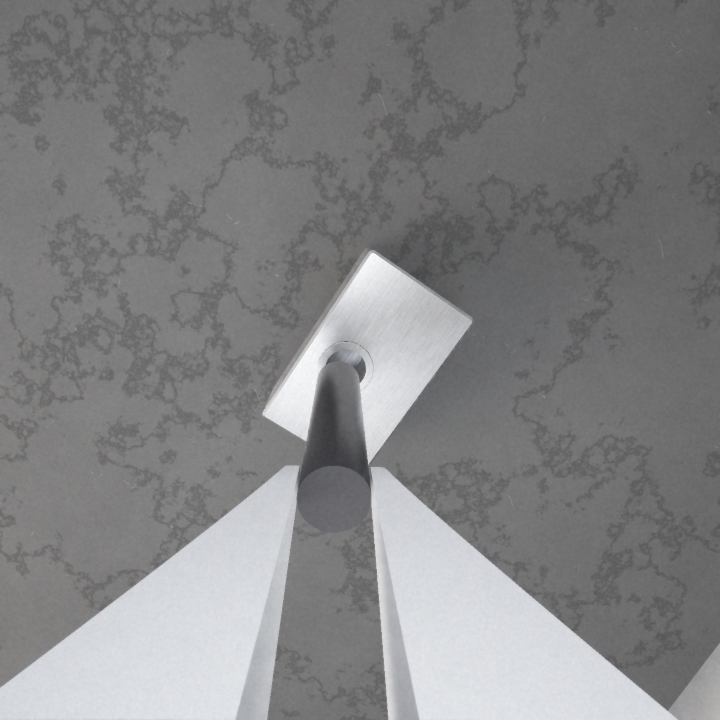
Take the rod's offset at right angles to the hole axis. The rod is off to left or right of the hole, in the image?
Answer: Left

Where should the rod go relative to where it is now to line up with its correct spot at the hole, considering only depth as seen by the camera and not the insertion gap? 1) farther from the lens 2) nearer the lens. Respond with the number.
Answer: 2

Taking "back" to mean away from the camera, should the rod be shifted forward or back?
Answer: forward

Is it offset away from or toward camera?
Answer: Away
